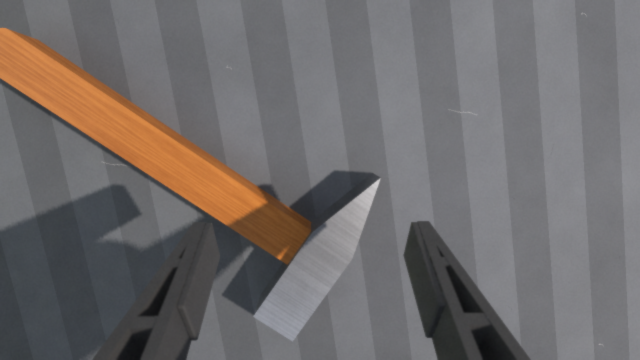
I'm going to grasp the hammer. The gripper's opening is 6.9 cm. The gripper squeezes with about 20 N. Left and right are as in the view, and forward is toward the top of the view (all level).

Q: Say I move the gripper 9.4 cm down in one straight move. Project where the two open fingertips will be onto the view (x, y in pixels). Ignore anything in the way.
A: [257, 196] and [366, 195]

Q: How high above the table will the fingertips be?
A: -2.8 cm

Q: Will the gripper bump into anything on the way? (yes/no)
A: yes

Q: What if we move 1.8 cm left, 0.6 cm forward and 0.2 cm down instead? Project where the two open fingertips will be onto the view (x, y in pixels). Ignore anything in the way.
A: [167, 223] and [357, 222]

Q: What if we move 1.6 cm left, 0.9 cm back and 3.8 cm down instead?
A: [204, 234] and [350, 233]

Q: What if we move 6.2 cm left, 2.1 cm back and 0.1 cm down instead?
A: [49, 294] and [237, 292]

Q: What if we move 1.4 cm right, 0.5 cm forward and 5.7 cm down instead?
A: [273, 198] and [404, 198]
